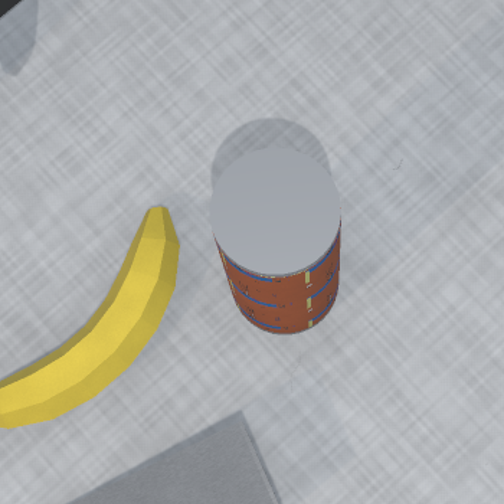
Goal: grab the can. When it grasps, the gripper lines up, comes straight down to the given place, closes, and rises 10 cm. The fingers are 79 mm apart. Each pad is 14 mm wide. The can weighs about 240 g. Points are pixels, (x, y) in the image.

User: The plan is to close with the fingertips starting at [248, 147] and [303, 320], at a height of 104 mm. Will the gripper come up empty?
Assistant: No
